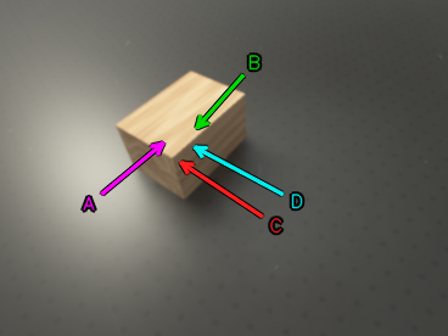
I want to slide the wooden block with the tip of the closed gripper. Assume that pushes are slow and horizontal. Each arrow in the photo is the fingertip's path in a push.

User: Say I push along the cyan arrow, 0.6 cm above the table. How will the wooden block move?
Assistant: It slides along with almost no turn.
